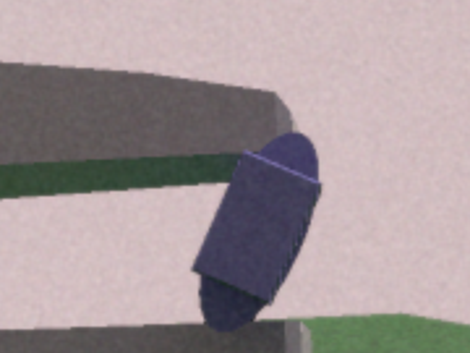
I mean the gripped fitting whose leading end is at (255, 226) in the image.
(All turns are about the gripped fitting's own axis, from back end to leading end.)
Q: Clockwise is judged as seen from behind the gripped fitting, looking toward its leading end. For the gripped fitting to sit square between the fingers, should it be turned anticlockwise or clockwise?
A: clockwise

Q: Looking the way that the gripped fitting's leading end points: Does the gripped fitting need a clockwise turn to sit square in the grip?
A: yes

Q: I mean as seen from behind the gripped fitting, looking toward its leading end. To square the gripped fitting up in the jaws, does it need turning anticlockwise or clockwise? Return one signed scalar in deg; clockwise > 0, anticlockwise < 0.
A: 26

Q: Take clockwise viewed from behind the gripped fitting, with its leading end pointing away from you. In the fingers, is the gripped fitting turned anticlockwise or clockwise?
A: anticlockwise
